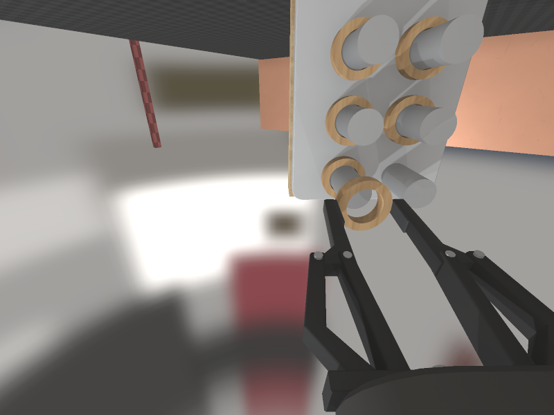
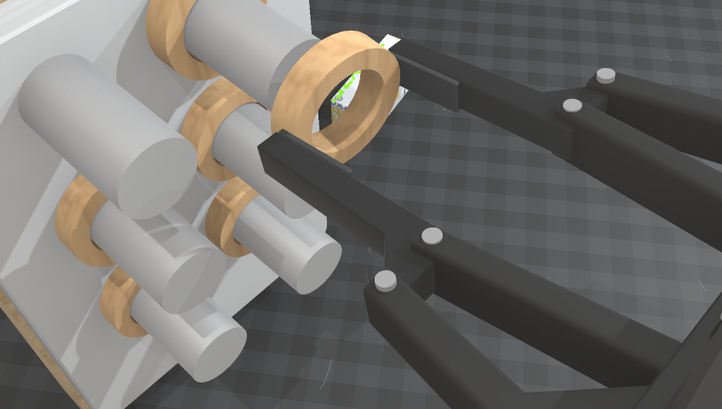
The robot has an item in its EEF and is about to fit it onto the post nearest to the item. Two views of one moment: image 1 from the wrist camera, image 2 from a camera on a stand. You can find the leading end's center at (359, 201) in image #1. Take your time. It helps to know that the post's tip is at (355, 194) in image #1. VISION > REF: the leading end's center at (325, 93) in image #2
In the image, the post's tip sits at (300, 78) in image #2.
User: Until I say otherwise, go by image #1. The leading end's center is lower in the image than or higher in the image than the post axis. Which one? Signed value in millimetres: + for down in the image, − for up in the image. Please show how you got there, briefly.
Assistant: Leading end at (359, 201), post at (355, 194)
Gap along the axis ≈ 10.4 mm
Pushed straight on, it lands at (355, 195)
Its miss has a component of 1.2 px down in the image
Scale that way ≈ 1.18 px/mm
Offset = 1.2 / 1.18 = 1.0 mm
Final answer: 1.0
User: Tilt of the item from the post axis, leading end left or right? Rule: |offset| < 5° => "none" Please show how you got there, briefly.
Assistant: Leading end at (359, 201)
10 mm back along its center line: (365, 206)
If it were straight, that would be at (364, 207)
The difference has a component of 0.9 px right
At about 1.4 px/mm, that's 0.9 / 1.4 = 0.6 mm
Its back end leans asin(0.6 / 10) = 3° that way, so its leading end points left
Final answer: none
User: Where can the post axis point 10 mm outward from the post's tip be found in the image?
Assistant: (359, 199)
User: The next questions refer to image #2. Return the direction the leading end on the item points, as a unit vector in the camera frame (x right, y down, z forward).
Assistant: [-0.68, -0.58, 0.45]
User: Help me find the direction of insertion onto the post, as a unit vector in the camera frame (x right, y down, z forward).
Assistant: [-0.73, -0.54, 0.42]
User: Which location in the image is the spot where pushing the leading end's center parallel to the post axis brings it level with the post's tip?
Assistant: (299, 76)
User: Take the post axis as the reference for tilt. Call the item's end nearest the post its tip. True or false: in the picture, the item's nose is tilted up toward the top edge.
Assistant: True
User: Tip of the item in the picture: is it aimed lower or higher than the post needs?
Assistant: higher
